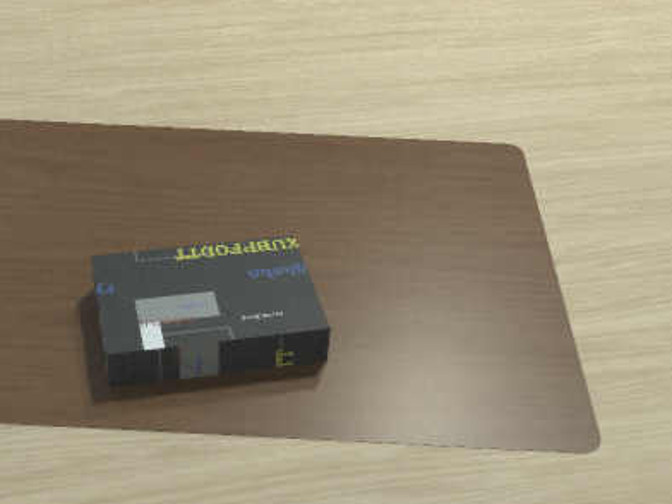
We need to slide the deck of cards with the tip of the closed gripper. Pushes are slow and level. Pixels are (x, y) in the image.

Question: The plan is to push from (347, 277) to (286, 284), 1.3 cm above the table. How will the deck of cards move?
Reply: It slides along with almost no turn.
